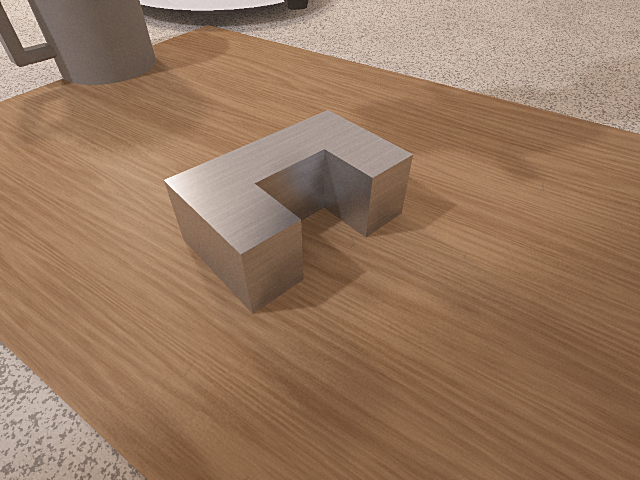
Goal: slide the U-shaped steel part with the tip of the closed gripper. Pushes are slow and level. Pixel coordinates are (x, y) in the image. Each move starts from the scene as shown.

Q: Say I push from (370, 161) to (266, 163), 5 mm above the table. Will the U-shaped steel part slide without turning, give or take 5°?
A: No

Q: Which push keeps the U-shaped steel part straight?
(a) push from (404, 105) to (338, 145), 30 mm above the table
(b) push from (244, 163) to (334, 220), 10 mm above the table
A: (a)

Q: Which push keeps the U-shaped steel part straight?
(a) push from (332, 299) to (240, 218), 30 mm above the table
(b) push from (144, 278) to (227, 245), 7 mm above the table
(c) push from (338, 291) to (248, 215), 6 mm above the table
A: (b)
